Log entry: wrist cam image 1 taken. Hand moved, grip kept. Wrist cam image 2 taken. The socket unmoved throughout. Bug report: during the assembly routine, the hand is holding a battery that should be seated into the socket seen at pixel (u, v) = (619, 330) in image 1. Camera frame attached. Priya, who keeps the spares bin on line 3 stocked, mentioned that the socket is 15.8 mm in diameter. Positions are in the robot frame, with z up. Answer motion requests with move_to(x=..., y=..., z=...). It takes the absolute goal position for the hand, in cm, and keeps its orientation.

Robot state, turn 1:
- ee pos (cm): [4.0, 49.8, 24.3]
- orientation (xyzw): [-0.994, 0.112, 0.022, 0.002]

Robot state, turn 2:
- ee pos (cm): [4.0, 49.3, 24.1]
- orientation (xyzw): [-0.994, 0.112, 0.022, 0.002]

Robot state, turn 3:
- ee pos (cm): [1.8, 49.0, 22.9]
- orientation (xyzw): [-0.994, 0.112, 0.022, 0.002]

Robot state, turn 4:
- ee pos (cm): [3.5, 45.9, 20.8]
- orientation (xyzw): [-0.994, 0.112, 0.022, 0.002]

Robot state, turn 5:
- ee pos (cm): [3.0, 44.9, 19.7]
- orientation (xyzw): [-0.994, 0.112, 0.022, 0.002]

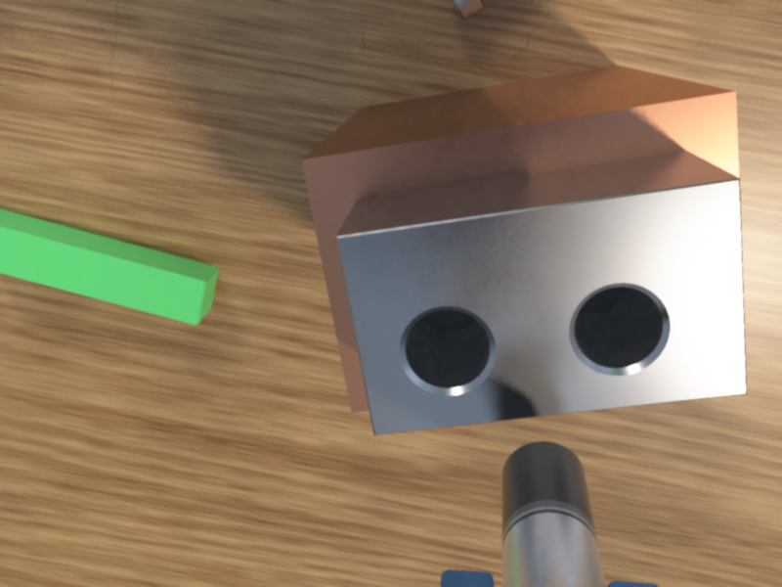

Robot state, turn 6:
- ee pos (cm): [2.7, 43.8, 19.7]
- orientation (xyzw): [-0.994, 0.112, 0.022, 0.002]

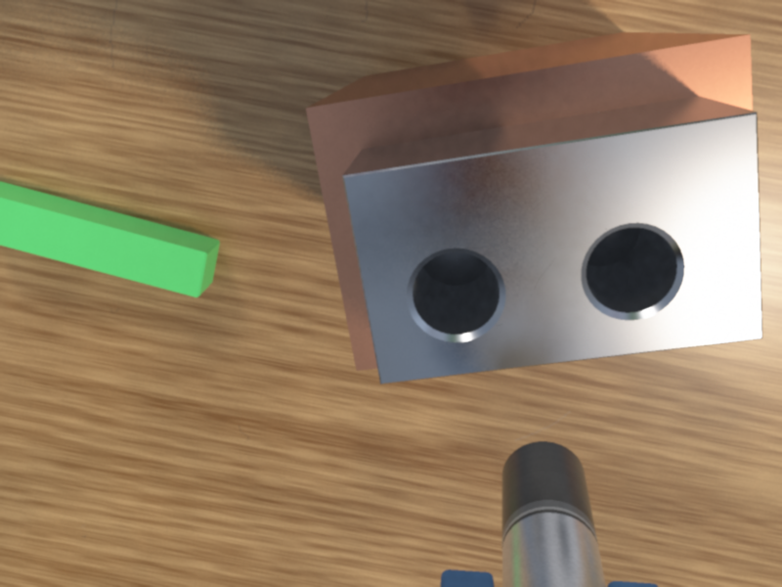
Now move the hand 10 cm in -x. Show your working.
Now at [2.7, 43.8, 19.7]
Move by [-10.0, 0.0, 0.0]
x: 2.7 - 10.0 = -7.3
y: 43.8 + 0.0 = 43.8
z: 19.7 + 0.0 = 19.7
Answer: move_to(x=-7.3, y=43.8, z=19.7)
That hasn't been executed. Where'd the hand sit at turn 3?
[1.8, 49.0, 22.9]
